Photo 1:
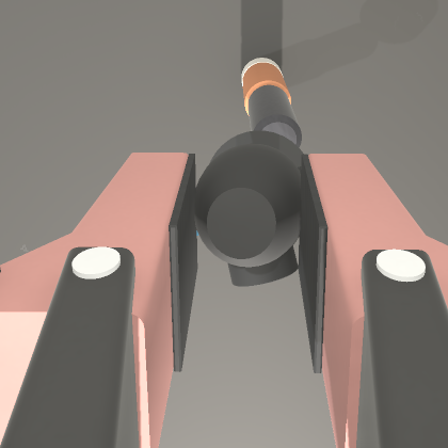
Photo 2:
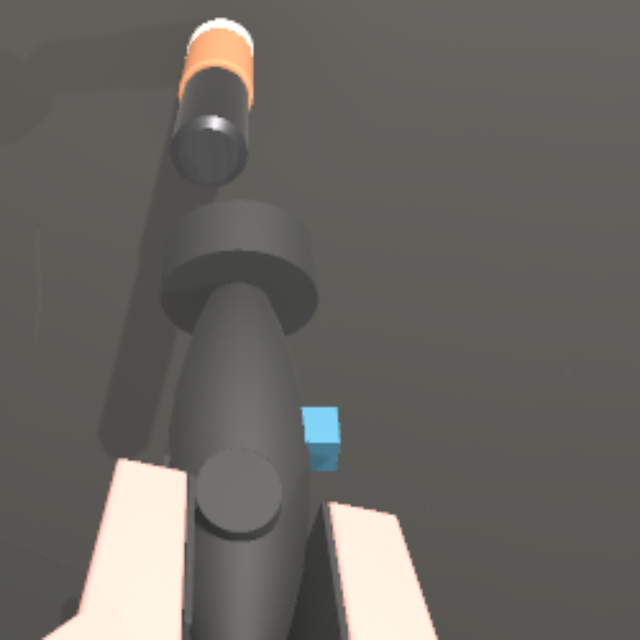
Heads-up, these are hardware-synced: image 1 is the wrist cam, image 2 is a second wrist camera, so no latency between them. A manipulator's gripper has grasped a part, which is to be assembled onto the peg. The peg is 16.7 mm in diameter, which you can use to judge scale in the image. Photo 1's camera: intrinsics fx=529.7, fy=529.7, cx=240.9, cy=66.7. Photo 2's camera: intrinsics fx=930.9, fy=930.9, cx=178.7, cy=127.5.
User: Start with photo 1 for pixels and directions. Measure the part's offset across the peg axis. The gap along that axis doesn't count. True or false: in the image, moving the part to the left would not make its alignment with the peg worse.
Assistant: False
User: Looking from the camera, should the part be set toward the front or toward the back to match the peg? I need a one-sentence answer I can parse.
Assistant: It should be set toward the back.
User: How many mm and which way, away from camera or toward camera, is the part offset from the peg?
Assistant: 3.5 mm toward the camera.
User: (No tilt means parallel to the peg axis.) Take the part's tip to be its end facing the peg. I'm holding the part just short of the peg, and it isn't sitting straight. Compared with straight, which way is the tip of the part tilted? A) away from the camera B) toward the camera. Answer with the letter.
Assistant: A
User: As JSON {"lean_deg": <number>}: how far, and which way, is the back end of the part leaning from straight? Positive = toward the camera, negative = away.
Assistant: {"lean_deg": 22}
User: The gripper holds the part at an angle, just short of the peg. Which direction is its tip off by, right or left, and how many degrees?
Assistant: Right, 2 degrees
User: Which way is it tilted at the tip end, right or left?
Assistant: right
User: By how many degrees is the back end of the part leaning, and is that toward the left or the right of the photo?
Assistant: 2°, toward the left.
